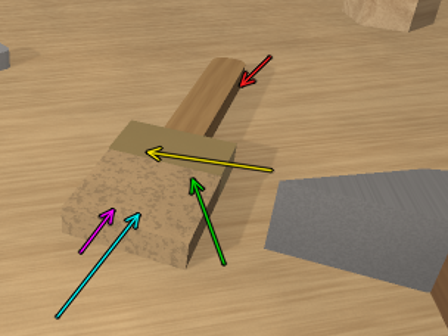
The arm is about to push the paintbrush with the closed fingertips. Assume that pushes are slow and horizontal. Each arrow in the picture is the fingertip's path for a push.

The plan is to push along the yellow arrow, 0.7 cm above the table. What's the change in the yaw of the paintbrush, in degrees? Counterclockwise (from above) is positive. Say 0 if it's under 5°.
-21
